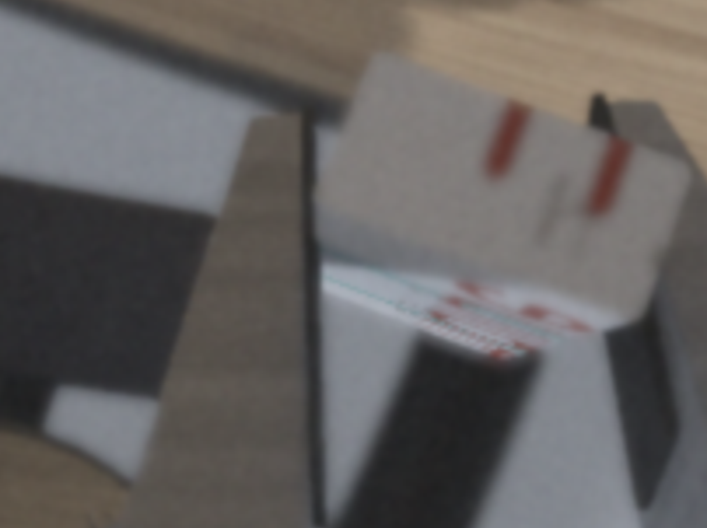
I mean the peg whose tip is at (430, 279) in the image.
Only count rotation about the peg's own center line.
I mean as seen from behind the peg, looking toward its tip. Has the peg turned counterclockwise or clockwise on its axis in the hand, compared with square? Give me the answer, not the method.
clockwise
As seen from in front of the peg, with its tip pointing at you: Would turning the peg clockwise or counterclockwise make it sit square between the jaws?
clockwise
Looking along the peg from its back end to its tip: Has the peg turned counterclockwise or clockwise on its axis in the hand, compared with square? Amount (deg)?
clockwise, 23.9°
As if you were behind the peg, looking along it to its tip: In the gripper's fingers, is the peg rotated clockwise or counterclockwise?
clockwise
